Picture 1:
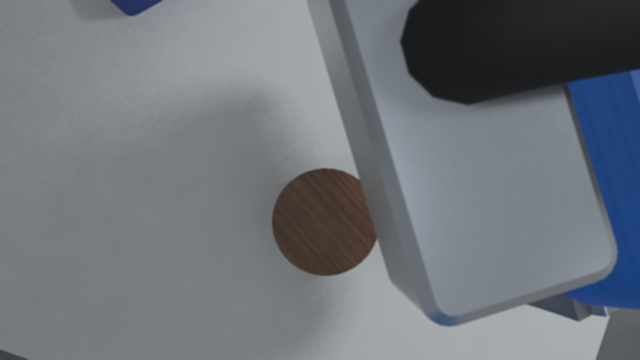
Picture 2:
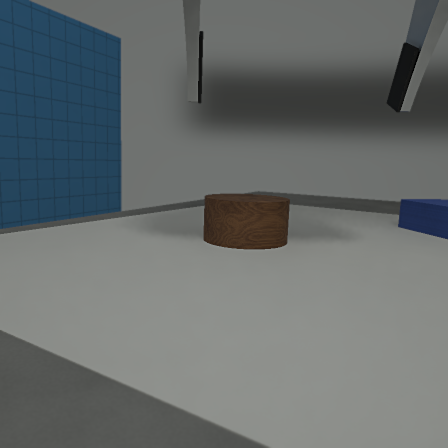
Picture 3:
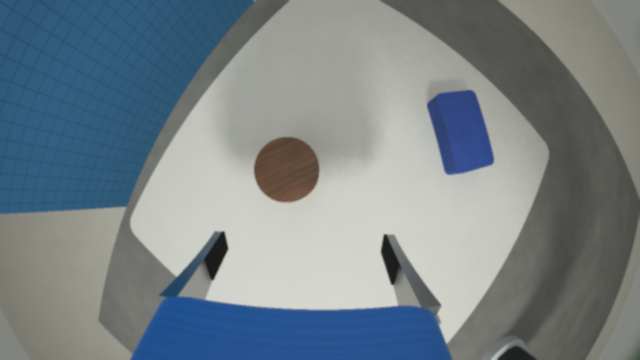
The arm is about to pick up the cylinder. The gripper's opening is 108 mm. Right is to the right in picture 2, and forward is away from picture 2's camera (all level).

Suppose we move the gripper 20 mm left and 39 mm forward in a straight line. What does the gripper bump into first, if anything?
Nothing
